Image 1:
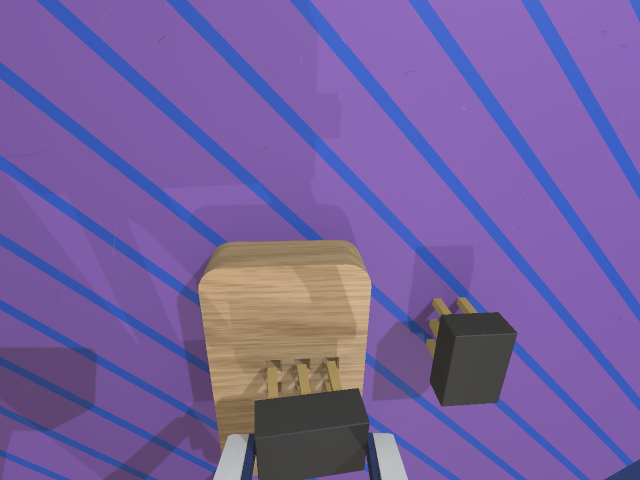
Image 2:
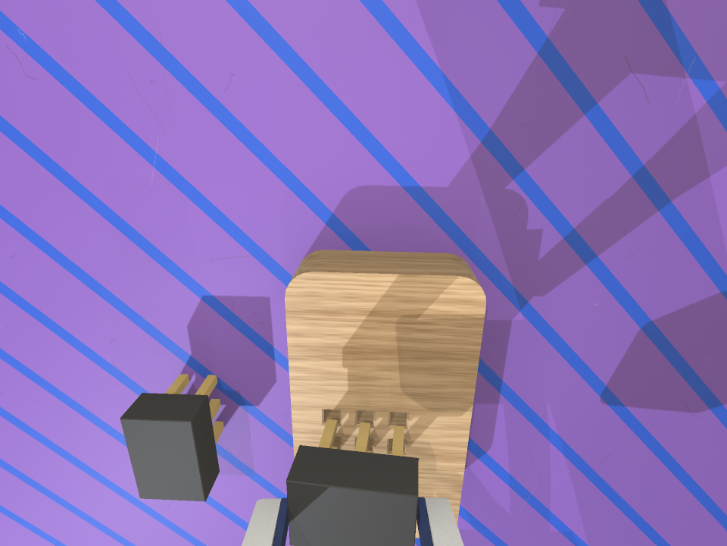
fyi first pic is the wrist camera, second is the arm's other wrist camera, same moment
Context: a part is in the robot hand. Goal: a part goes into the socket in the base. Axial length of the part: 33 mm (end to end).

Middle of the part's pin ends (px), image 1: (301, 378)
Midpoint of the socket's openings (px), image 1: (301, 376)
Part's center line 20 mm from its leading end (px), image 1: (308, 420)
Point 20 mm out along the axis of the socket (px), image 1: (303, 416)
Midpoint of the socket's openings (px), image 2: (364, 432)
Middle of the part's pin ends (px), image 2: (365, 440)
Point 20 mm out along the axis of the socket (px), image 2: (362, 477)
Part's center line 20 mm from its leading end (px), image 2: (357, 485)
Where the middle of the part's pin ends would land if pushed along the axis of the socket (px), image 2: (365, 435)
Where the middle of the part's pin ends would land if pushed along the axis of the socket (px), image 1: (301, 373)

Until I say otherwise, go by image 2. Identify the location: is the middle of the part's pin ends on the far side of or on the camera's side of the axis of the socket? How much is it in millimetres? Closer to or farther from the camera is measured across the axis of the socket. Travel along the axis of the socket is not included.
1.5 mm to the far side

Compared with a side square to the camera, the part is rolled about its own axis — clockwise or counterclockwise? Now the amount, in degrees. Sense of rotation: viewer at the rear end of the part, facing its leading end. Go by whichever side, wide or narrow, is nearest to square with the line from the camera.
7° counterclockwise

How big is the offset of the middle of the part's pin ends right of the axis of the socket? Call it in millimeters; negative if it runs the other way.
0.3

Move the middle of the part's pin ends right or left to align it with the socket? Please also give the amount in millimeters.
0.3 mm left

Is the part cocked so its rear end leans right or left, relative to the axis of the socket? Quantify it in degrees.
5° left

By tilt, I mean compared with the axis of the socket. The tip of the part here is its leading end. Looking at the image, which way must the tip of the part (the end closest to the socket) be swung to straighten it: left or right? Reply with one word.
left
